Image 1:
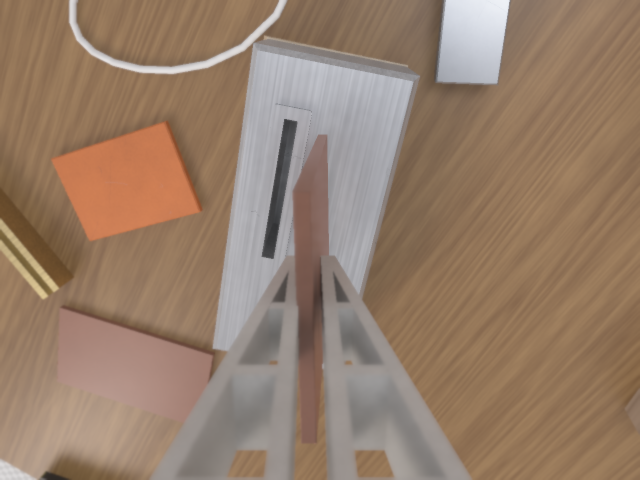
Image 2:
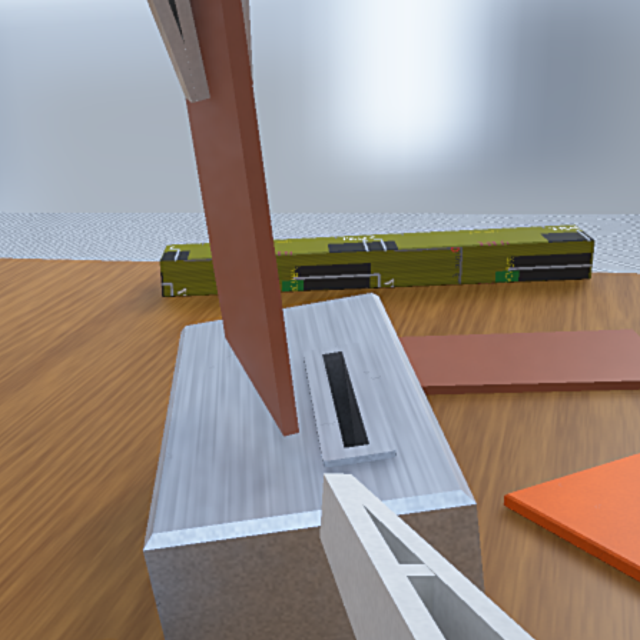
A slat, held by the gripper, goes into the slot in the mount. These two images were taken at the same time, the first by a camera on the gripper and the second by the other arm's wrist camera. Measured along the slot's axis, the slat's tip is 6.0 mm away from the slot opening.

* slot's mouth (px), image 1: [278, 192]
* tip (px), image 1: [324, 208]
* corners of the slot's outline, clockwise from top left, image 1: [284, 118], [297, 121], [273, 259], [261, 256]
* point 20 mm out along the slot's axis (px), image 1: [271, 211]
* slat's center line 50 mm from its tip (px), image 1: [316, 255]
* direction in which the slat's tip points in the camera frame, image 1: [0.06, -0.29, 0.95]
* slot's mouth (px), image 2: [343, 394]
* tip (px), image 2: [258, 380]
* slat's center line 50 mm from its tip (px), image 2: [223, 149]
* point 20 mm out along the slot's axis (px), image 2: [330, 305]
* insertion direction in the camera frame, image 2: [0.21, 0.90, 0.37]
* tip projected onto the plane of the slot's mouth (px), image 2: [262, 405]
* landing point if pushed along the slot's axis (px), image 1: [324, 203]
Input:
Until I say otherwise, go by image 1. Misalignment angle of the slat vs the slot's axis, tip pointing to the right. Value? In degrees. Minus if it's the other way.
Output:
2
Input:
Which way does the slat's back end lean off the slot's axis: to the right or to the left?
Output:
left
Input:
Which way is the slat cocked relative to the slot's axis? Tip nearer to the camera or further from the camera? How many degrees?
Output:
further, 5 deg
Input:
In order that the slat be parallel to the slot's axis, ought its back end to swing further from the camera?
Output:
yes
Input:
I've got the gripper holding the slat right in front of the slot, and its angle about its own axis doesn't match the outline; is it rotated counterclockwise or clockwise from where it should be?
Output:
It's rotated 12° counterclockwise from where it should be.
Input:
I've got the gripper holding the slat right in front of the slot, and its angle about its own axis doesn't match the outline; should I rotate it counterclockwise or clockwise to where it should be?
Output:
Rotate it 12° clockwise.
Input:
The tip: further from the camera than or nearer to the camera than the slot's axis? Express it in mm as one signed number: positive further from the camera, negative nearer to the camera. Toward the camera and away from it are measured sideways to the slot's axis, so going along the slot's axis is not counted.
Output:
0.1
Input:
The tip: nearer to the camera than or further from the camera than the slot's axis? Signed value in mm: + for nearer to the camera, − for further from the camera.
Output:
-0.1
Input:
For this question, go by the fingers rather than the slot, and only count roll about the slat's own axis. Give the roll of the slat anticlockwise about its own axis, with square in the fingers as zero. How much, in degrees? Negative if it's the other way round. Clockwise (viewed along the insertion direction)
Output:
1
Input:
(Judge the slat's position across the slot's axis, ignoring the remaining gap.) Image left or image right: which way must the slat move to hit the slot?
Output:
Image left
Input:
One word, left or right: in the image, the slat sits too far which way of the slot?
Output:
right
